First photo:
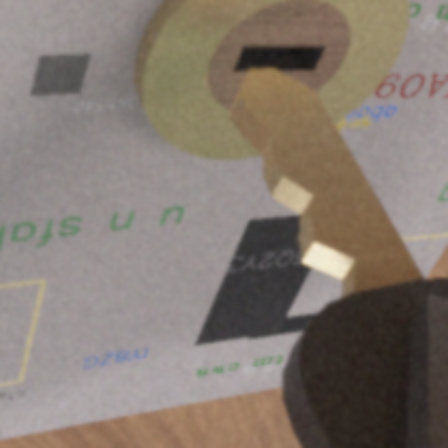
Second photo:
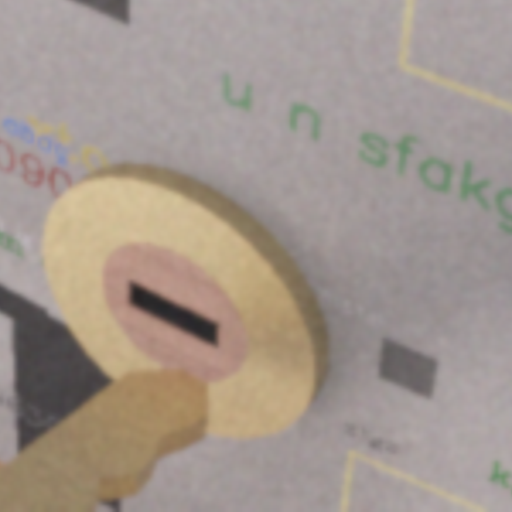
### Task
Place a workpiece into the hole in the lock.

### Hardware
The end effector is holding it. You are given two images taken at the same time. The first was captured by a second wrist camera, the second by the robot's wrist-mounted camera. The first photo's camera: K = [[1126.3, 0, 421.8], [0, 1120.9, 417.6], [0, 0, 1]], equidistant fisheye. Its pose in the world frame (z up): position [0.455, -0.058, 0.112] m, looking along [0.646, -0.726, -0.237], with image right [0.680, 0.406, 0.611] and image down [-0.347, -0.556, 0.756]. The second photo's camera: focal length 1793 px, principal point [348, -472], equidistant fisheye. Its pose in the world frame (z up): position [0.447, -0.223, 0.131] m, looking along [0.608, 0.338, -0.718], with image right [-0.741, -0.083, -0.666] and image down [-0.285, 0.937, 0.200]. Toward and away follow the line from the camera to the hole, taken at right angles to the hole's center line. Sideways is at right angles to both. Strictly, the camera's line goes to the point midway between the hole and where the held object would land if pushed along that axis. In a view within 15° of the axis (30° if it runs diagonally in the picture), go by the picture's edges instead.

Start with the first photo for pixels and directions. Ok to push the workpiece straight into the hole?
Not yet. Swing the workpiece's back end 7° toward the viewer, pivoting on its tip. Shift the workpiece 2.8 mm to the right and 4.6 mm away from the viewer. Then push it straight in.
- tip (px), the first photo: [255, 79]
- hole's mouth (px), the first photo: [280, 58]
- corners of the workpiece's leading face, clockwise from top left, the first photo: [248, 69], [273, 68], [262, 88], [238, 90]
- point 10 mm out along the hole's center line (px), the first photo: [323, 131]
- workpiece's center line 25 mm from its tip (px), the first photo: [386, 313]
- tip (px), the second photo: [193, 387]
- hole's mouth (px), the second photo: [173, 313]
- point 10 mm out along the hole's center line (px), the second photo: [101, 384]
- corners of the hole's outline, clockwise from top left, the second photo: [129, 278], [219, 322], [218, 348], [128, 304]
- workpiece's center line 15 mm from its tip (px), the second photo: [70, 484]
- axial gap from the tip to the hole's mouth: 4.7 mm
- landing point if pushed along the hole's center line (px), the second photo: [225, 352]
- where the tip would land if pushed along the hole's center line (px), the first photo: [236, 45]
